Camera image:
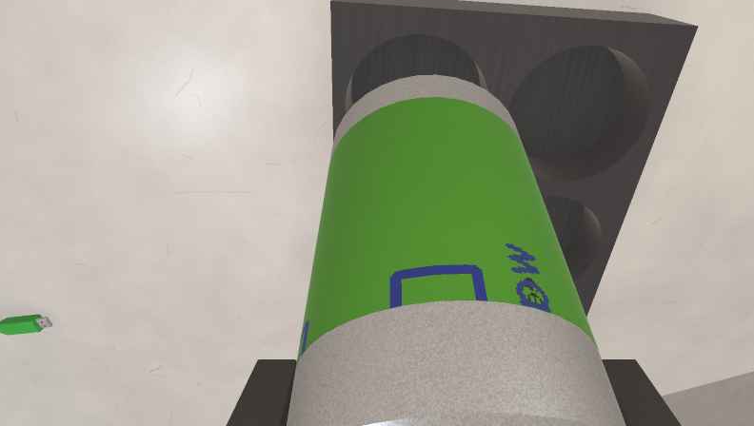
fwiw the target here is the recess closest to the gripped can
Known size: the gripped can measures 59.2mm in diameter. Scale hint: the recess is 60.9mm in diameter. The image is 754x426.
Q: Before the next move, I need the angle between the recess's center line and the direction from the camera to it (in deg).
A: 18.5°

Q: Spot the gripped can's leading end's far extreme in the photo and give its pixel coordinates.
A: (430, 214)

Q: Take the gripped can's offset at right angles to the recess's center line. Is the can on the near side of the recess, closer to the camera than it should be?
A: Yes

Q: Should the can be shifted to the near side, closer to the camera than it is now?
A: No

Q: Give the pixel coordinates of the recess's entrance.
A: (416, 109)

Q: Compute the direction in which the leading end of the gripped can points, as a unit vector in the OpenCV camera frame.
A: [-0.02, -0.69, 0.72]

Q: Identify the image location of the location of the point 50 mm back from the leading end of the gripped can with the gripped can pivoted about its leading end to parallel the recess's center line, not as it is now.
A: (435, 248)

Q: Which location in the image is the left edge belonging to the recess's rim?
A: (346, 117)

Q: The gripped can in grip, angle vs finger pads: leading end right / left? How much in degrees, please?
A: left, 1.1°

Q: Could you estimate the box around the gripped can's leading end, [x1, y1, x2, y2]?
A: [340, 78, 510, 214]

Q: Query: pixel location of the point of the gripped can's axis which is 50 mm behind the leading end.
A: (436, 284)

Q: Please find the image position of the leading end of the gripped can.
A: (425, 155)

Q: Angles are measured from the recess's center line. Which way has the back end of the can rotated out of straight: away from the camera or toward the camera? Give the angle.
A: Away from the camera, 13.6°

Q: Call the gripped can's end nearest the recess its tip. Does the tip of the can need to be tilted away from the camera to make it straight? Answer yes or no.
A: yes

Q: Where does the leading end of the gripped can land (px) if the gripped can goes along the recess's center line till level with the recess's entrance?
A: (419, 107)
